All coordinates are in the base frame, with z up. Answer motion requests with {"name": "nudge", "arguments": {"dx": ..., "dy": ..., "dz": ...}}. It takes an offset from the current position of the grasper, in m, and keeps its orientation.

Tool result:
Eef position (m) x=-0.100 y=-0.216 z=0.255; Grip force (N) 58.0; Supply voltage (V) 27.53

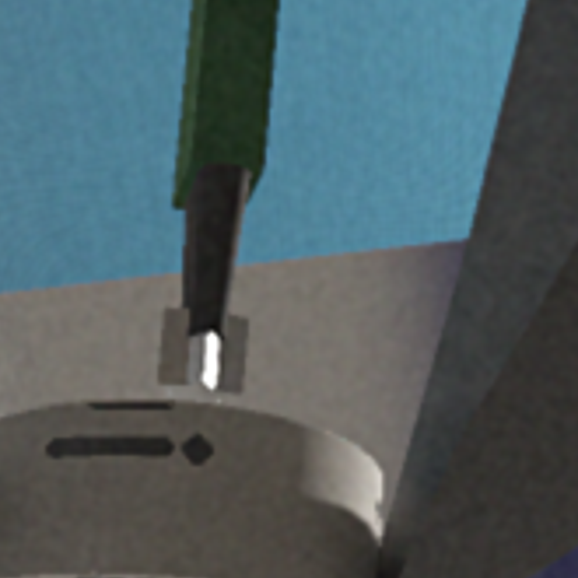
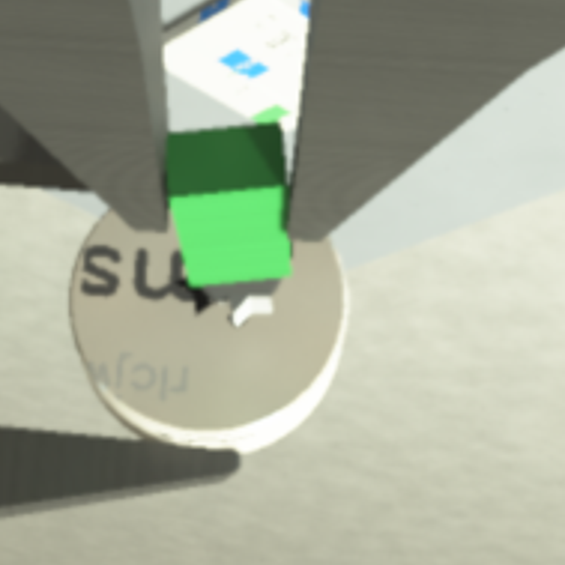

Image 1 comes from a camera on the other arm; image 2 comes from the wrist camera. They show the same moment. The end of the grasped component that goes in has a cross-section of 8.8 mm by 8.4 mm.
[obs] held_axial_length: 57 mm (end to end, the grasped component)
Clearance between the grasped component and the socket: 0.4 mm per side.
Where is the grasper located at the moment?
x=-0.100 y=-0.216 z=0.255
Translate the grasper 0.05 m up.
{"name": "nudge", "arguments": {"dx": 0.000, "dy": 0.000, "dz": 0.050}}
